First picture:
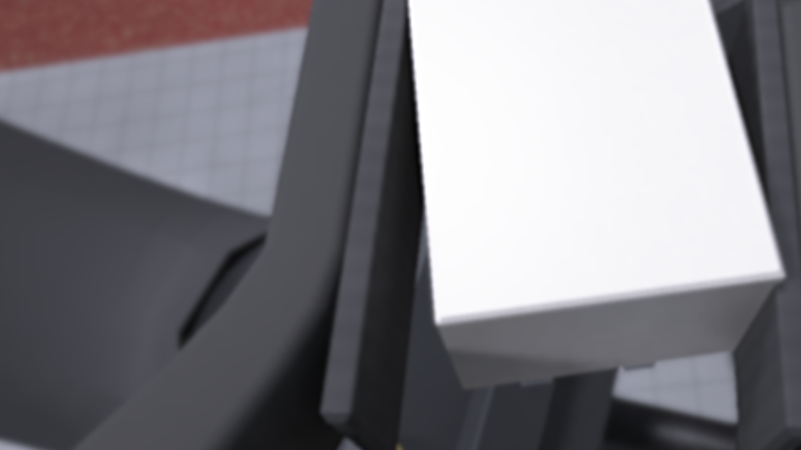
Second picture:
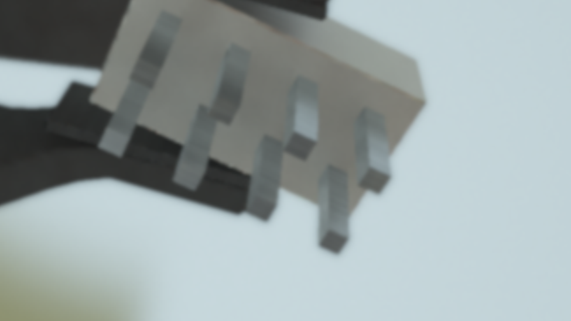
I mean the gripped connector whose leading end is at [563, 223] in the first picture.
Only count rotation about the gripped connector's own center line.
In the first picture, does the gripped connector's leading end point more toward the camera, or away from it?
away
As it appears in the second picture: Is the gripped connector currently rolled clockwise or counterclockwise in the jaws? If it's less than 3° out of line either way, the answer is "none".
clockwise
